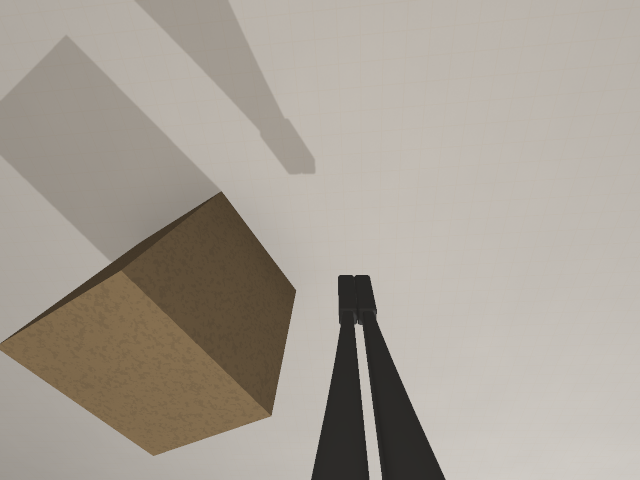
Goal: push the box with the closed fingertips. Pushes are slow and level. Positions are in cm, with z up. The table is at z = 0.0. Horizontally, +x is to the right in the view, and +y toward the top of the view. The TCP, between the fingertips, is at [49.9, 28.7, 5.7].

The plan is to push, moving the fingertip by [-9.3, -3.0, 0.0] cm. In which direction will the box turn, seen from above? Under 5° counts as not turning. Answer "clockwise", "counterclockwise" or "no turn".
no turn

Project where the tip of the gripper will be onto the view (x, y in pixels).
[182, 323]

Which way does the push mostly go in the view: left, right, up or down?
left

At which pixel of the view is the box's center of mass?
[190, 310]

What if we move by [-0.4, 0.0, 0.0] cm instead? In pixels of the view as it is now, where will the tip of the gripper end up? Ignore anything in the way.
[345, 281]

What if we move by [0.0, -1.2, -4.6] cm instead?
[348, 256]

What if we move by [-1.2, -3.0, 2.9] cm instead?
[327, 375]

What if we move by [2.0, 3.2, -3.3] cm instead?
[389, 198]
